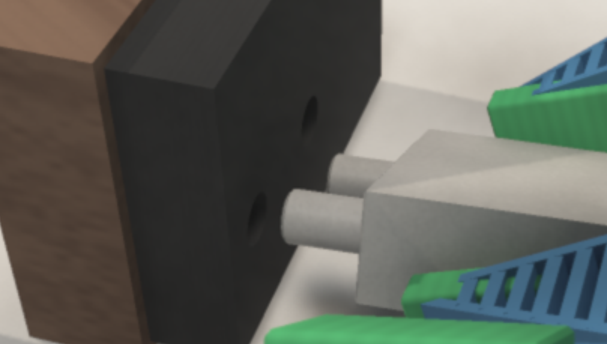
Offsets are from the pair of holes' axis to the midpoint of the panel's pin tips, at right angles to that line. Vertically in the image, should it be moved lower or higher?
Higher
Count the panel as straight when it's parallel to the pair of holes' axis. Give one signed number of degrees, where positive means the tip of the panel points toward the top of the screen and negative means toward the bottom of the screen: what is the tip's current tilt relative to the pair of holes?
-3.1
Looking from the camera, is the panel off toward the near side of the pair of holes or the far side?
Near side
